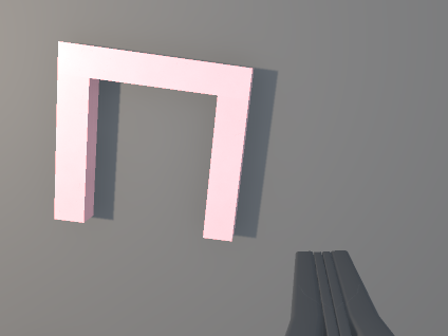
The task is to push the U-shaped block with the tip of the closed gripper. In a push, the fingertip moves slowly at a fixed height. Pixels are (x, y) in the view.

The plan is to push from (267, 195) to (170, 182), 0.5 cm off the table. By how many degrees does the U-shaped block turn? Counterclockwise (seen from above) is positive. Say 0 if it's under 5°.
-21
